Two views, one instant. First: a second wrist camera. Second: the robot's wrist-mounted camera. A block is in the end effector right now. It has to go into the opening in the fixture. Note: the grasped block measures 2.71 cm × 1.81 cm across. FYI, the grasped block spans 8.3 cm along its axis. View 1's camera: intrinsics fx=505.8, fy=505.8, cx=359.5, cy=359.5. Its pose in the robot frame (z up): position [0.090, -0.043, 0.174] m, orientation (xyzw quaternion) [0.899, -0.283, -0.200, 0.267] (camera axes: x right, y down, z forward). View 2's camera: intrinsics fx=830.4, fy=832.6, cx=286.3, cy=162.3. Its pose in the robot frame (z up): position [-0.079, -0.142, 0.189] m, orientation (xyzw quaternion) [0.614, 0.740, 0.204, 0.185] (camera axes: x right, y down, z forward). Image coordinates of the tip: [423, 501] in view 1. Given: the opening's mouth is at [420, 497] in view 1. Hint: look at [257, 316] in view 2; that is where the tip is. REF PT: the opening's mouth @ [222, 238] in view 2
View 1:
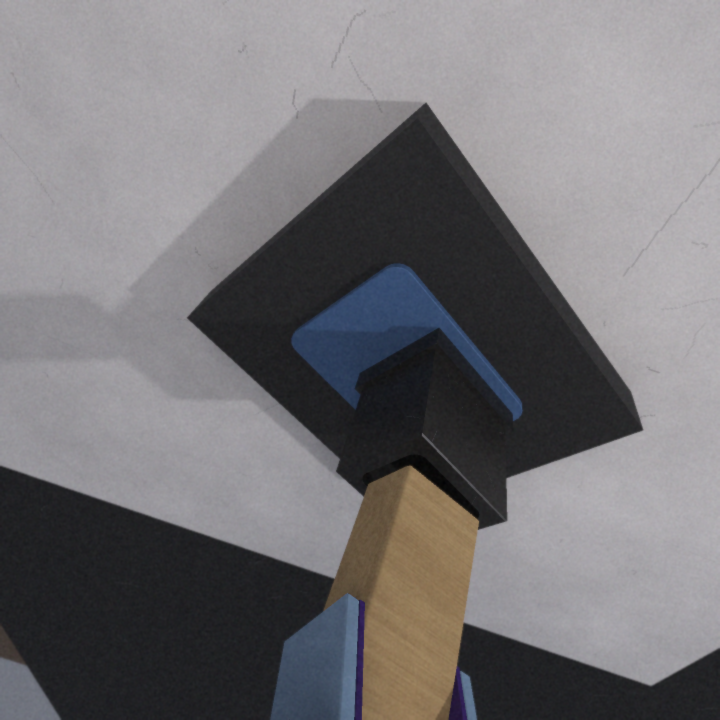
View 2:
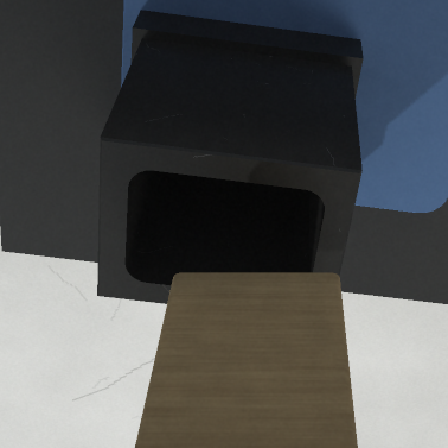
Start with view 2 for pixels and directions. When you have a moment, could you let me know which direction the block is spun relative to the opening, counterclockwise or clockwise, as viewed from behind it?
Counterclockwise
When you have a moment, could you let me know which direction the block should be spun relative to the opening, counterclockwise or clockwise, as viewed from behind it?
Clockwise
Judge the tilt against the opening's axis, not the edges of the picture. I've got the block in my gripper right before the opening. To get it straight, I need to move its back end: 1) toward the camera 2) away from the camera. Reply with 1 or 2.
2
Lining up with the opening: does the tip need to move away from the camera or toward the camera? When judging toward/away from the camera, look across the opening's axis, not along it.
toward
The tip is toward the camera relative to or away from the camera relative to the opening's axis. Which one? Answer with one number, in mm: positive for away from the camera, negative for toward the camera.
8.2
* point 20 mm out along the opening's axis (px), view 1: [412, 555]
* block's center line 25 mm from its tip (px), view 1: [401, 587]
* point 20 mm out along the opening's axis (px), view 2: [210, 318]
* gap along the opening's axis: 9.7 mm
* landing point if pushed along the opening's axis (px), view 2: [260, 279]
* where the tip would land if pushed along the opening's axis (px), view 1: [426, 474]
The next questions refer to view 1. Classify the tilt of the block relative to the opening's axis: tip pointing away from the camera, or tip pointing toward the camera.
toward
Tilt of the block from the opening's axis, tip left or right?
right
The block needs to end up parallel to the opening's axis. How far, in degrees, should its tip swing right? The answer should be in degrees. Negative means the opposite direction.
-5
